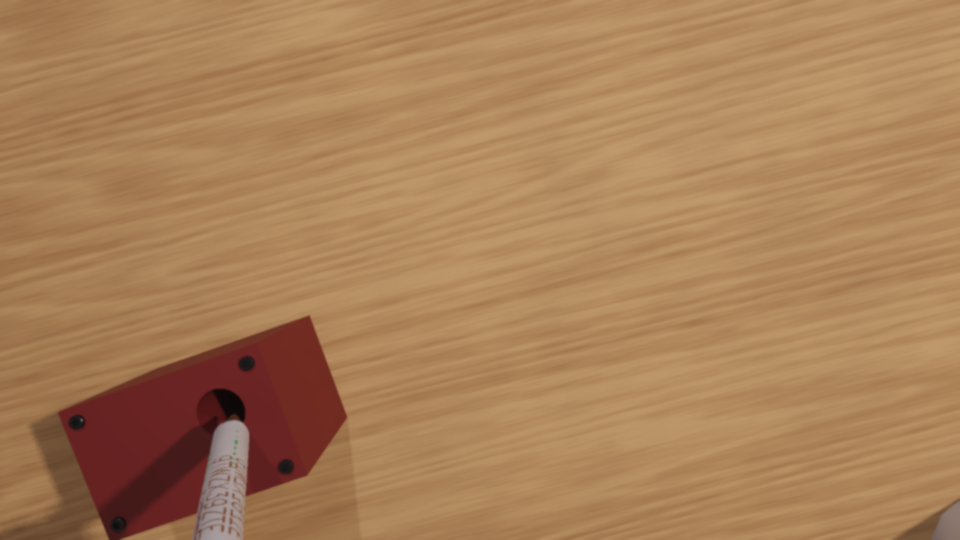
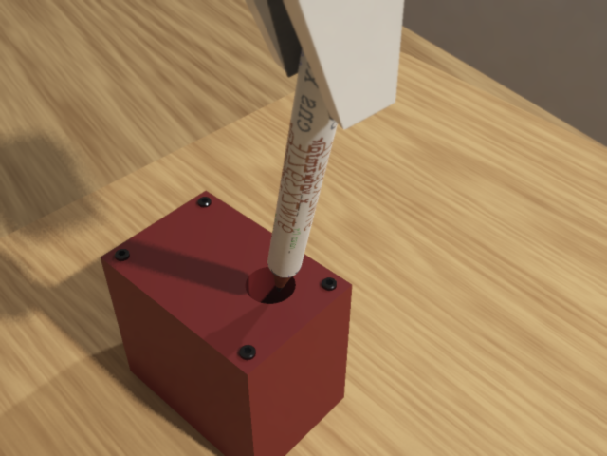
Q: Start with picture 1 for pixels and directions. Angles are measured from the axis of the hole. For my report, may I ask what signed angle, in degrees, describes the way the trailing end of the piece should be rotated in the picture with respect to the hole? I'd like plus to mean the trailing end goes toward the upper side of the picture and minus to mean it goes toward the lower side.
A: +3°
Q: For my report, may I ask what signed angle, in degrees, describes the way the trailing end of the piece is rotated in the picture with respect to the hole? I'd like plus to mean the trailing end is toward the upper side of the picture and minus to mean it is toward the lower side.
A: -3°
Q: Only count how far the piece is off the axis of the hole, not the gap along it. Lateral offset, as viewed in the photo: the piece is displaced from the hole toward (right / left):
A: Right
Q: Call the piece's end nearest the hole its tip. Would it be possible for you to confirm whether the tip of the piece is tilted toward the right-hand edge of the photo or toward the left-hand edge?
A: It is tilted toward the left-hand edge.
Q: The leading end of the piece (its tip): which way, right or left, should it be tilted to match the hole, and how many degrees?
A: Right, 19°
